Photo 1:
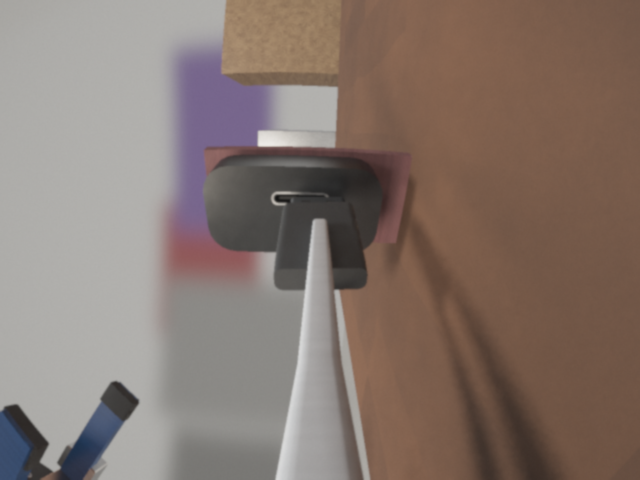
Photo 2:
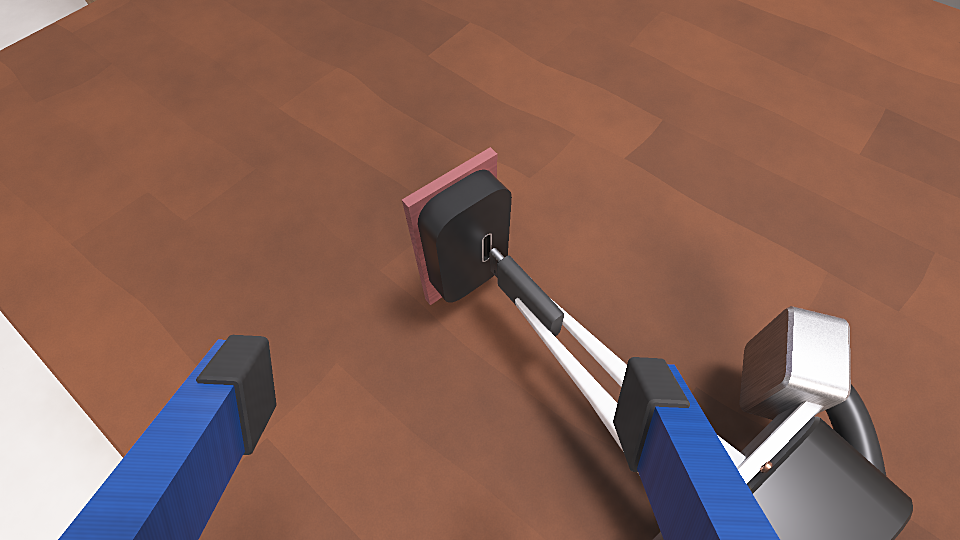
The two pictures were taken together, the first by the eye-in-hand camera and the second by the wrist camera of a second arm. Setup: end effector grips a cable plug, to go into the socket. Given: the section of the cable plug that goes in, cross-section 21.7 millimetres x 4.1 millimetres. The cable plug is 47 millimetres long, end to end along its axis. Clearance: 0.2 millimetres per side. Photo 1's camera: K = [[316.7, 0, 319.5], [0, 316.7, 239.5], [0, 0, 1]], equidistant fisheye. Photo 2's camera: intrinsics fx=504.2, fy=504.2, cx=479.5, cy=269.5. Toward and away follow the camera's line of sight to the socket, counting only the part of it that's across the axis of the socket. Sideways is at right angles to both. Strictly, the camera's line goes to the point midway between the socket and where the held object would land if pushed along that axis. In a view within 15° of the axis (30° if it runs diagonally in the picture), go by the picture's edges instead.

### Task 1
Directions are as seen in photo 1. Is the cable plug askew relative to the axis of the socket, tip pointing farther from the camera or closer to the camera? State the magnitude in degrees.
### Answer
0°

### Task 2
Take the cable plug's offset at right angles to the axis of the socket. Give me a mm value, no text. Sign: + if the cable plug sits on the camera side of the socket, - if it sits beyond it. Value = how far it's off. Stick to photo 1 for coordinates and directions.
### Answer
1

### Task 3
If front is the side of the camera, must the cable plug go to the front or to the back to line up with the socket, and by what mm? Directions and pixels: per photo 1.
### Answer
To the back, 1 mm.
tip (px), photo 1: (318, 201)
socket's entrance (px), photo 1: (300, 199)
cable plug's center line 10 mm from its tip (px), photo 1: (318, 213)
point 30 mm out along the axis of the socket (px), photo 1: (297, 239)
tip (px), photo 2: (492, 259)
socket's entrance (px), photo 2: (486, 248)
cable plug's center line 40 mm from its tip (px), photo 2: (545, 316)
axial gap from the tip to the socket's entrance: 4 mm
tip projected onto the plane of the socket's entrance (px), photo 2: (488, 254)
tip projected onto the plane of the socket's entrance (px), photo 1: (317, 197)
